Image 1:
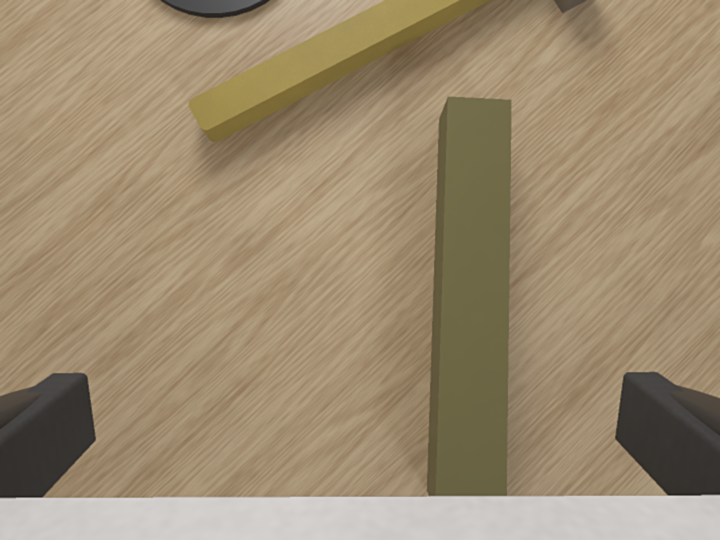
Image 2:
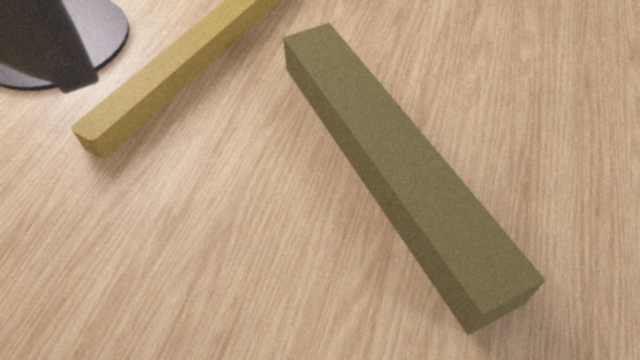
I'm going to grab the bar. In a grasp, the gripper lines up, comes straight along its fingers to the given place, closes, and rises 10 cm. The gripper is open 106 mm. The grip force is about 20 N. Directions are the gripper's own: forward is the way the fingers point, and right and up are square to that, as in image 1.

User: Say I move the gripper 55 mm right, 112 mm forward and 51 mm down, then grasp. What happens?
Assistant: It's held firmly, and lifts cleanly.

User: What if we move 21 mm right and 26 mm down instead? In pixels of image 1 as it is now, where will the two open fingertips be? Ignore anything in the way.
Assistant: [205, 520] and [698, 518]

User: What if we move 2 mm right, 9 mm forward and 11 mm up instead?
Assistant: [117, 338] and [608, 337]

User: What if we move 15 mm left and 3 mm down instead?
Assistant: [21, 418] and [544, 417]
